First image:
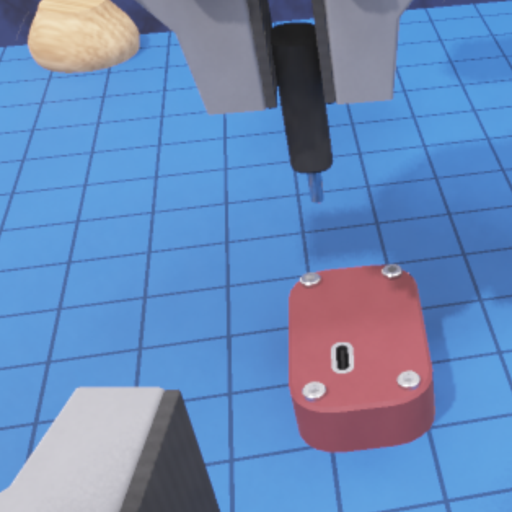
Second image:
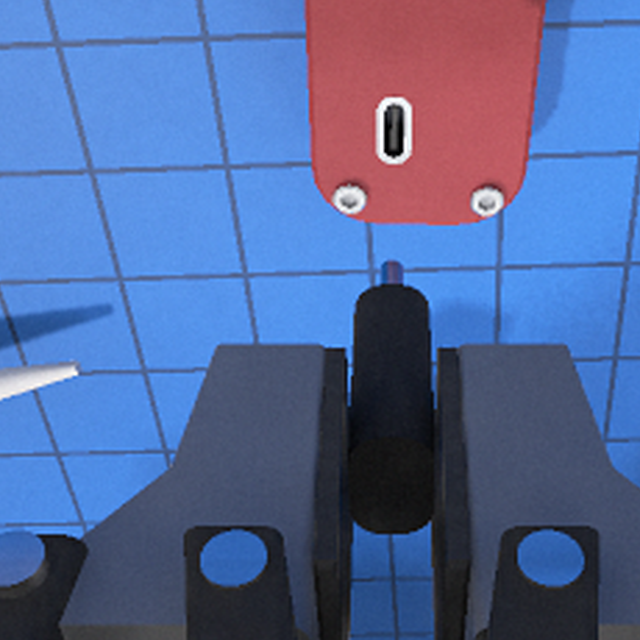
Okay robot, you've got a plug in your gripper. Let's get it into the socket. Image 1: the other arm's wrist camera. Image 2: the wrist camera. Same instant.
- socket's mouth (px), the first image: [342, 357]
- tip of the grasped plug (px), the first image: [317, 193]
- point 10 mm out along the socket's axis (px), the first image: [336, 321]
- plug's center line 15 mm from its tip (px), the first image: [305, 118]
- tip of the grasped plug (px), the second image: [391, 290]
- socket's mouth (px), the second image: [394, 131]
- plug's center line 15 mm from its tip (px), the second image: [391, 379]
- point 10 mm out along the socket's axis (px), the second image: [394, 170]
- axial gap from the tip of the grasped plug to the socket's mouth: 39.0 mm
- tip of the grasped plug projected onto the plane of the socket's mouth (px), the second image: [393, 111]
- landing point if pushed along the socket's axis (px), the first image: [341, 348]
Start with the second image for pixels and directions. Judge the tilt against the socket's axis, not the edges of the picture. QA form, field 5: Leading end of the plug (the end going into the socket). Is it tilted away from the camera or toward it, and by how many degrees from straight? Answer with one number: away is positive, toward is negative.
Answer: 3°
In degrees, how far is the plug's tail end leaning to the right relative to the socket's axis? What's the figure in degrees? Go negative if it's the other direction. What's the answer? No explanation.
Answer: 0
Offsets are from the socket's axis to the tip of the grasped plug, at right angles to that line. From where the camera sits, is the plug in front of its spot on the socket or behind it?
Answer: in front
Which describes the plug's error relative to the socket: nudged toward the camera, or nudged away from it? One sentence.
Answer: It's nudged toward the camera.
